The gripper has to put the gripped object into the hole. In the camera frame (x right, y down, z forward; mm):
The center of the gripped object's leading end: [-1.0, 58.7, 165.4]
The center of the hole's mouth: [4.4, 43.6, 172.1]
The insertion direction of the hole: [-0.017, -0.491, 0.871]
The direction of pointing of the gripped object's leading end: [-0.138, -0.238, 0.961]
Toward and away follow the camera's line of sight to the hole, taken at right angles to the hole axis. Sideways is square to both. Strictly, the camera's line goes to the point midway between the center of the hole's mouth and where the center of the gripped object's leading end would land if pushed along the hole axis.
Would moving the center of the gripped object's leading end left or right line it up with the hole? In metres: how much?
Right, 0.006 m

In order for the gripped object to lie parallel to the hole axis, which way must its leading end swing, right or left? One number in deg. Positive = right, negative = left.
7

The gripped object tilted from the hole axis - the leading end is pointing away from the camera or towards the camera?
Away

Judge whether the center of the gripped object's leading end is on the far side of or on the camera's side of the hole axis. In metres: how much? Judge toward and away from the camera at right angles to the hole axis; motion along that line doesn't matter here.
Far side, 0.010 m
